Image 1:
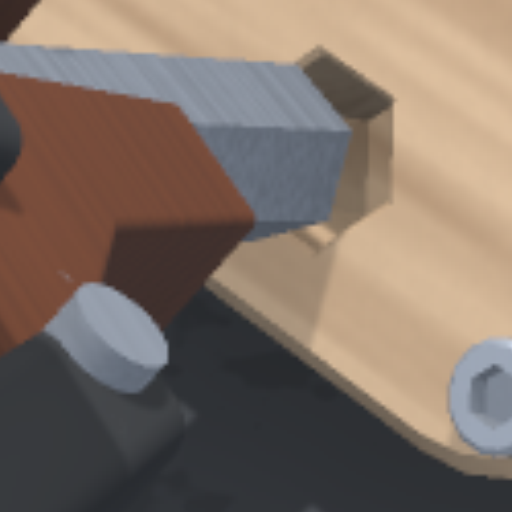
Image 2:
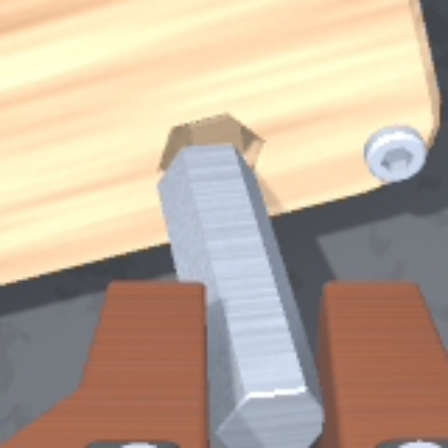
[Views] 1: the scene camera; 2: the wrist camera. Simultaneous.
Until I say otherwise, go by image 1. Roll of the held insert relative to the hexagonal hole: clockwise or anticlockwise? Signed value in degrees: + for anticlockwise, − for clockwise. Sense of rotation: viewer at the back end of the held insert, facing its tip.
-16
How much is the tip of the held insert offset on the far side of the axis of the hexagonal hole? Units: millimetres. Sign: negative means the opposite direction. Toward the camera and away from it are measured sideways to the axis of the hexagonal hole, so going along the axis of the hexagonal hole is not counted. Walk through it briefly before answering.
Image 1: tip at [275, 153], hexagonal hole at [314, 151]
Image 2: tip at [205, 178], hexagonal hole at [212, 158]
Let g be the gap along the axis, d the offset away from image 1's camera, and s the offset downward in image 1
s ≈ 0.3 mm
In image 1 it looks 2.0 mm out along the axis: 0.57 g + 0.82 d = 2.0
In image 2 it looks -0.9 mm across the axis (right is positive): -0.84 d + 0.54 s = -0.9
Solving: g = 1.7 mm, d = 1.3 mm
Final answer: 1.3
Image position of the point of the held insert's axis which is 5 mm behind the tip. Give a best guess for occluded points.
[225, 151]
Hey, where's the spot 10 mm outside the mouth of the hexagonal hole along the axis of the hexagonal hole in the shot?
[202, 137]
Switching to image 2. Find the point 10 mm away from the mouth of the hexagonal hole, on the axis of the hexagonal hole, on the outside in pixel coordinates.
[221, 225]
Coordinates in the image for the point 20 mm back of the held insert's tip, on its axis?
[244, 320]
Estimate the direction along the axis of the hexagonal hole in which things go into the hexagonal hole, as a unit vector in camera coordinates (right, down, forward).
[-0.06, -0.67, 0.74]
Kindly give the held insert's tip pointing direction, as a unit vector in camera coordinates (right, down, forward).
[-0.15, -0.65, 0.75]
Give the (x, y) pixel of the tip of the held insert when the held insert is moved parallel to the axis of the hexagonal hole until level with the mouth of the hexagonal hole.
[204, 167]
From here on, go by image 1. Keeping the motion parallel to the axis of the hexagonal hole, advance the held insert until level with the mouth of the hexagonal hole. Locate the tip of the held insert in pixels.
[294, 155]
